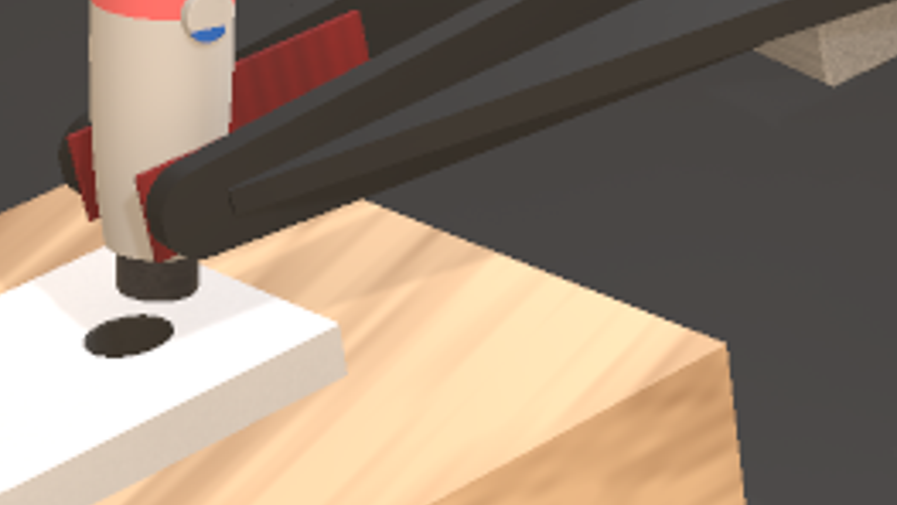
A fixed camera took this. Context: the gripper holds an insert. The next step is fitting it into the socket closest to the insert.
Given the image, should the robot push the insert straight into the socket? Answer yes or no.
No. Swing the insert's tail end 10° left and 4° towards the camera, pivoting on its tip. Shift the insert 4 mm left and 5 mm away from the camera. Then push it straight in.
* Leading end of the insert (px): [157, 288]
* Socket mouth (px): [128, 336]
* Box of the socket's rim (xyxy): [85, 316, 171, 356]
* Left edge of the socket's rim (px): [85, 343]
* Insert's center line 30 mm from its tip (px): [162, 22]
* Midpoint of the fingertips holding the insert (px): [111, 199]
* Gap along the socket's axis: 7 mm
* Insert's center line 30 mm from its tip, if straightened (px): [111, 33]
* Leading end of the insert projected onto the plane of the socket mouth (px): [168, 348]
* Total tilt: 11°
